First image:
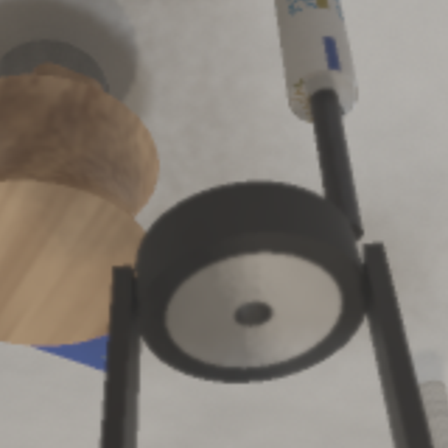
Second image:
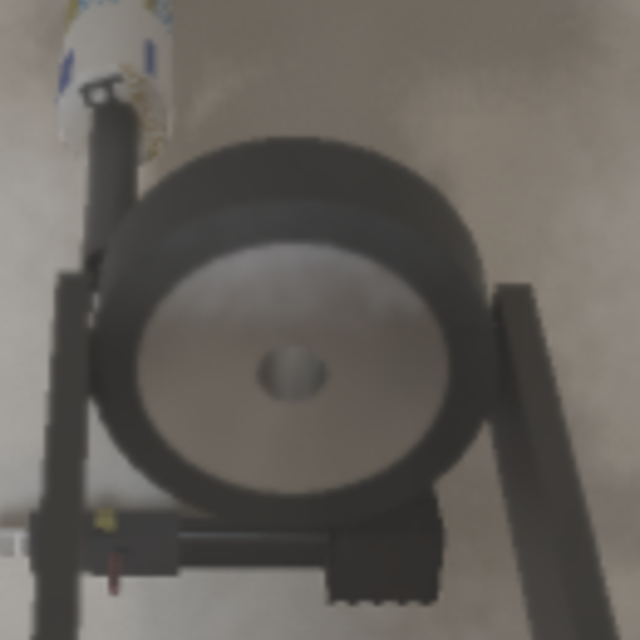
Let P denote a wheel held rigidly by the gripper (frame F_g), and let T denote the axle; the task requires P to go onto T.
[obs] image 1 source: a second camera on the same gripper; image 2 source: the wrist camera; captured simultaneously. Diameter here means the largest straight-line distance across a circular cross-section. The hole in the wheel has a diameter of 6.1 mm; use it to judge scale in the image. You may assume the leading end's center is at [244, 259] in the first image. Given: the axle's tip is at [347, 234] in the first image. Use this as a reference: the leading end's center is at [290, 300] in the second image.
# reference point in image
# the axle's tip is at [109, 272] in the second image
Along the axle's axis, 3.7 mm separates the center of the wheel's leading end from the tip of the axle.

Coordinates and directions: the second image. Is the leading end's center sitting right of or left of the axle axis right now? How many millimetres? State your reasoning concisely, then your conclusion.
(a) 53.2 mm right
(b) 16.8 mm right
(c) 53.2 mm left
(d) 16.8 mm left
Leading end at [290, 300], axle at [109, 272]
Gap along the axis ≈ 3.7 mm
Pushed straight on, it lands at [288, 280]
Its miss has a component of 178.4 px right
Scale that way ≈ 10.65 px/mm
Offset = 178.4 / 10.65 = 16.8 mm
=> b

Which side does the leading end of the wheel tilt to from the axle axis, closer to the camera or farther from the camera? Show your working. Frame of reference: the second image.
If it were straight, the wheel would be seen about 32° from end-on
It's seen about 34° from end-on
Its rear end leans 34 - 32 = 2° farther from the camera, so its leading end points closer to the camera
=> Closer

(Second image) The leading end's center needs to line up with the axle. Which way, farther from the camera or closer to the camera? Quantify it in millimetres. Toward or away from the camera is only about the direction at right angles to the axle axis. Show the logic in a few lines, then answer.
The second image: leading end at [290, 300], axle at [109, 272]
The first image: leading end at [244, 259], axle at [347, 234]
Let g be the gap along the axis, d the offset away from the second image's camera, and s the offset to the right in the second image
s ≈ 16.7 mm
In the second image it looks 2.0 mm out along the axis: 0.51 g + 0.86 d - 0.09 s = 2.0
In the first image it looks 1.2 mm out along the axis: 0.76 g - 0.65 d - 0.03 s = 1.2
Solving: g = 3.8 mm, d = 1.8 mm
=> Closer, 1.8 mm

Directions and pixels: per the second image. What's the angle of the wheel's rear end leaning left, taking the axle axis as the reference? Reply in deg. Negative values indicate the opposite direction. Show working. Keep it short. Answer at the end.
Leading end at [290, 300]
10 mm back along its center line: [291, 363]
If it were straight, that would be at [298, 360]
The difference has a component of 7.0 px left
At about 11.45 px/mm, that's 7.0 / 11.45 = 0.6 mm
Its rear end leans asin(0.6 / 10) = 3° that way, so its leading end points right
=> 3
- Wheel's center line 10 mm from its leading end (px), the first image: [252, 306]
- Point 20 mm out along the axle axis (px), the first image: [364, 334]
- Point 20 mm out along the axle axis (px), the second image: [104, 391]
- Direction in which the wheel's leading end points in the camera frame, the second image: [0.06, -0.56, 0.83]
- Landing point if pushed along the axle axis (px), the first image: [243, 242]
